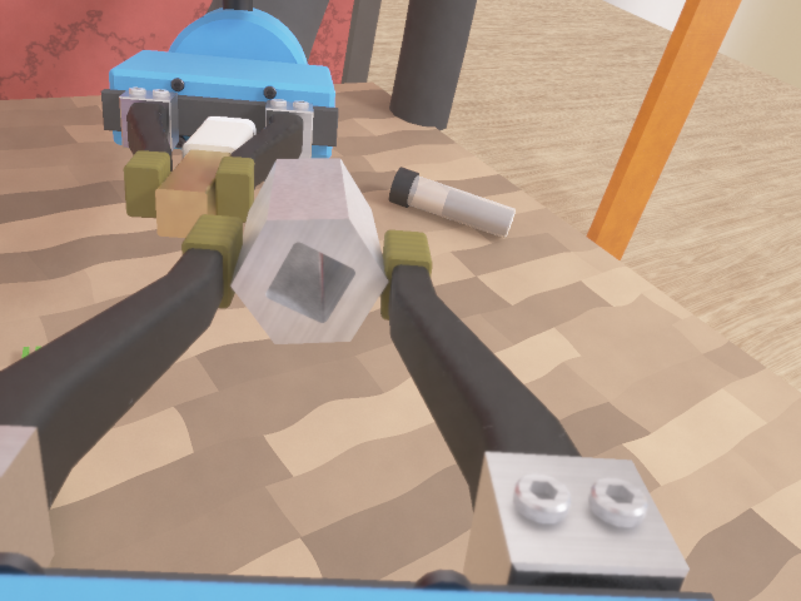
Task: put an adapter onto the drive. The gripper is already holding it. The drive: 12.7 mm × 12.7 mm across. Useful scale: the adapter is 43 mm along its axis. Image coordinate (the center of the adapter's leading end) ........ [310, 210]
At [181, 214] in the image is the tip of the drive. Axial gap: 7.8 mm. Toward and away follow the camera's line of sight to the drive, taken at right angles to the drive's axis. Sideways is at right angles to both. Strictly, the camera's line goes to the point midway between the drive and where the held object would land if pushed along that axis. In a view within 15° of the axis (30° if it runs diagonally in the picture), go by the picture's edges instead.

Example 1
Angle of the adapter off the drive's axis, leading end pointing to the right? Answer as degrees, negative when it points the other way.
-3

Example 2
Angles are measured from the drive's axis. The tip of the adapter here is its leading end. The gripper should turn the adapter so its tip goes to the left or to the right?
So the tip goes to the right.

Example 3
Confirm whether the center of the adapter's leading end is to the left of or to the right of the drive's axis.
Right

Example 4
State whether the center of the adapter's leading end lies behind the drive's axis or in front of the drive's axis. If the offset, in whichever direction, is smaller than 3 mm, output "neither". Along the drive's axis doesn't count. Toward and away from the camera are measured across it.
In front

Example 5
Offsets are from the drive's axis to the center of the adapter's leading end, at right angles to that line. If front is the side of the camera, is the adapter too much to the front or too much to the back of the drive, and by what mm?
Too much to the front, 18 mm.

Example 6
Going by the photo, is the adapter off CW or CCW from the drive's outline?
It's off 25° CW.
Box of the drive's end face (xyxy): [155, 188, 207, 239]
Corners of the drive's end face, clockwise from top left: [155, 188], [207, 192], [207, 239], [157, 236]
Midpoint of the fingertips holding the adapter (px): [313, 253]
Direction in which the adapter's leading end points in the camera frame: [-0.12, -0.43, 0.89]
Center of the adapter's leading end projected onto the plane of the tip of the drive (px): [312, 200]
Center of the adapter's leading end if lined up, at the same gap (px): [174, 224]
